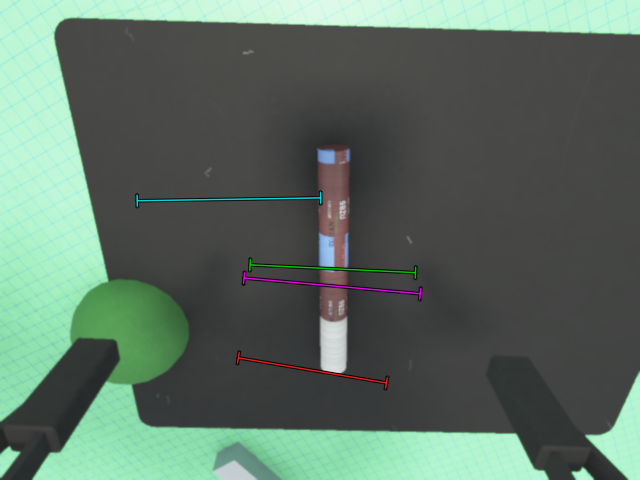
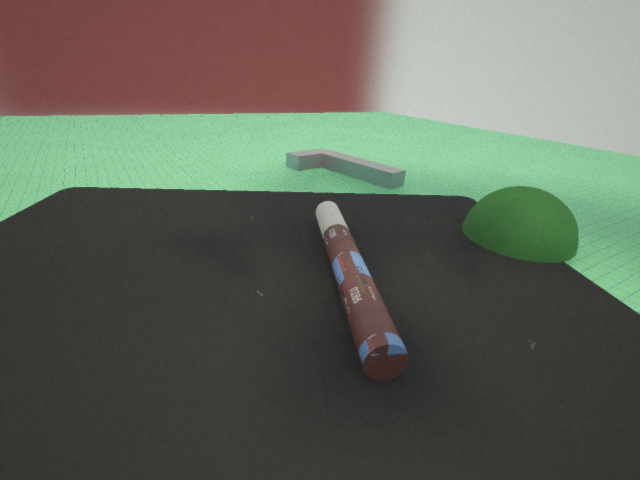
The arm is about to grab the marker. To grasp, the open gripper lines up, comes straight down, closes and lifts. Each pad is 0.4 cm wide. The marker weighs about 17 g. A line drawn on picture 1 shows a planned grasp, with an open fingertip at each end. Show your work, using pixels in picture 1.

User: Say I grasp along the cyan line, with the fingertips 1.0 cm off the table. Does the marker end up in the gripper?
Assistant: Open fingertips: (137, 200) and (320, 197)
Way in: a finger hits the marker at (334, 194).
Answer: No.
